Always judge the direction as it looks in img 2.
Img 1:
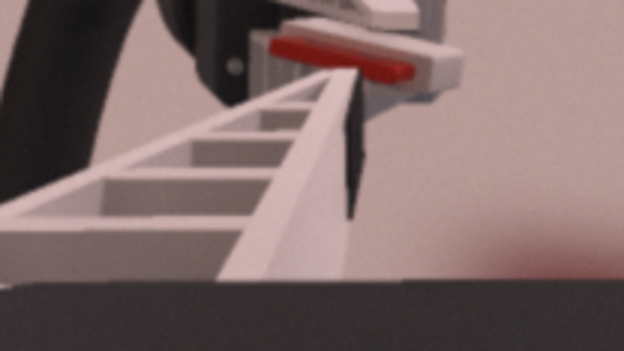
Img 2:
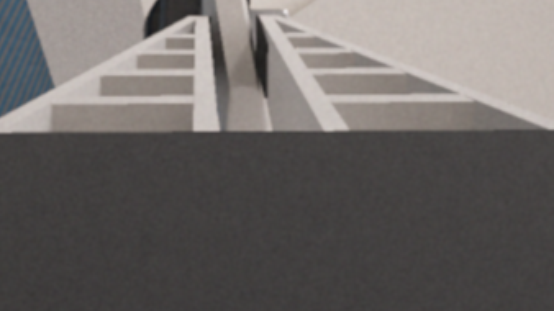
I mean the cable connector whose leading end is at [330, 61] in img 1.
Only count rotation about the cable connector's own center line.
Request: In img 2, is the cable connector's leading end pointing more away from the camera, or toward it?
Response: away
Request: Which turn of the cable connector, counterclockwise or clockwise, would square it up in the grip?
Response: clockwise
